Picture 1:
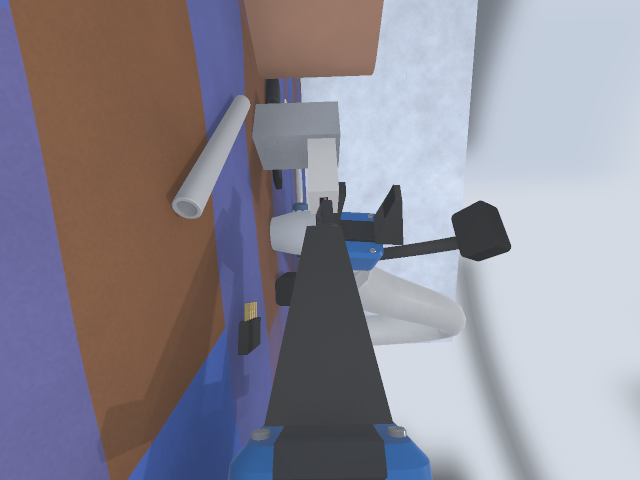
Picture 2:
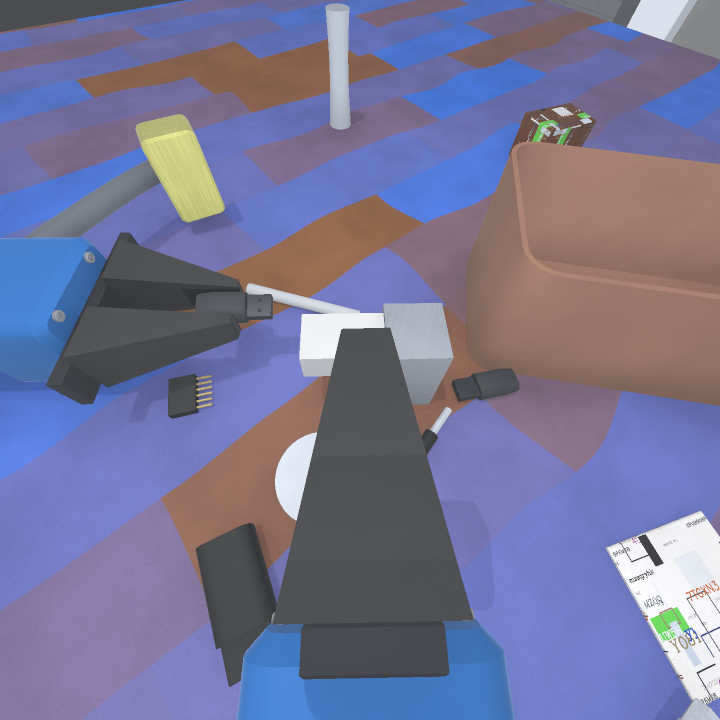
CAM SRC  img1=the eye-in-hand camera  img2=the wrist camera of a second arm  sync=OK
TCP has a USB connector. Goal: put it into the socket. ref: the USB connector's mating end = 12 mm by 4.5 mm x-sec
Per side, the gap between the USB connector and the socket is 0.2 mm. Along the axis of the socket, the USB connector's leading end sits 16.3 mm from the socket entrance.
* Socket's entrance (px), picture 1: (323, 203)
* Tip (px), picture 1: (324, 206)
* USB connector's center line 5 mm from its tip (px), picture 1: (324, 215)
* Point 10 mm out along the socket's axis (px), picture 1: (324, 218)
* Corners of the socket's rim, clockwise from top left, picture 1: (319, 197), (328, 197), (328, 208), (319, 208)
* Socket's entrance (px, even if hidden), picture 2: (302, 345)
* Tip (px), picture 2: (272, 306)
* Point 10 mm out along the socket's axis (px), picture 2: (281, 346)
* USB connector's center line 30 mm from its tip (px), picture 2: (209, 308)
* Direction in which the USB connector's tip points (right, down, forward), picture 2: [0.99, -0.03, 0.10]
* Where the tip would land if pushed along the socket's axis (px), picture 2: (305, 306)
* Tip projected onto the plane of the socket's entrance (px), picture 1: (322, 177)

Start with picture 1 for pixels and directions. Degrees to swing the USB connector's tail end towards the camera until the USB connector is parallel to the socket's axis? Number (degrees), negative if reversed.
2

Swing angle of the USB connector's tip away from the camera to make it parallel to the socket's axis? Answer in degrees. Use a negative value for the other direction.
2

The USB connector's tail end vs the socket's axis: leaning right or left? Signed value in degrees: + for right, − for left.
2

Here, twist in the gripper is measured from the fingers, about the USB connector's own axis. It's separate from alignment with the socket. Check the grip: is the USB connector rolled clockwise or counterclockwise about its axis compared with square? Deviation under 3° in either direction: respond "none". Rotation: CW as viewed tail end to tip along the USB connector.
Clockwise

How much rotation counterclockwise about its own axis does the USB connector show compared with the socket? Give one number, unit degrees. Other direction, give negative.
-16

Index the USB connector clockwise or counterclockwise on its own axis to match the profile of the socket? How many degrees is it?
Counterclockwise, 16°

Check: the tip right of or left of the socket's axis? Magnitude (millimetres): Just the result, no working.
0.0 mm

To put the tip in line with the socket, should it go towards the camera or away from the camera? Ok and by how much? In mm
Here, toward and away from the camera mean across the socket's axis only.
Away, 23.5 mm
